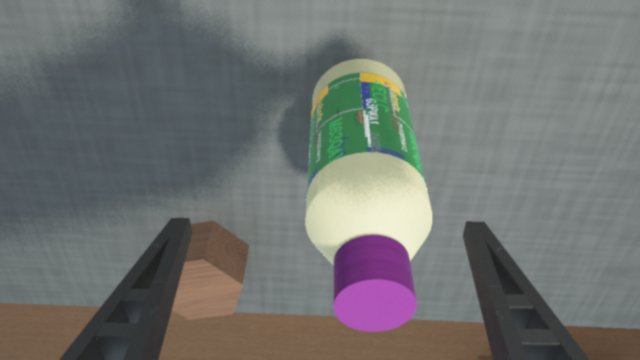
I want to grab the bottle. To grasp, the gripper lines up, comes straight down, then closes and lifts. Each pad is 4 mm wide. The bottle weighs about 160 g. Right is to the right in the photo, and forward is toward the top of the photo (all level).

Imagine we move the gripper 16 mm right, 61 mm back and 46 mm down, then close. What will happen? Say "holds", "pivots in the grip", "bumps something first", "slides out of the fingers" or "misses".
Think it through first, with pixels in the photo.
Open fingertips: (287, 259) and (454, 261)
Their height above the table: 116 mm
Way in: clear.
The fingers overlap it by 20 mm from their tips.
Width at the pads: 27 mm
Once gripped, the pads press on it head-on.
Weight: about 160 g
Center of mass: (364, 166), 2 mm horizontally from the middle of where it's gripped
The pads can hold that.
Answer: holds
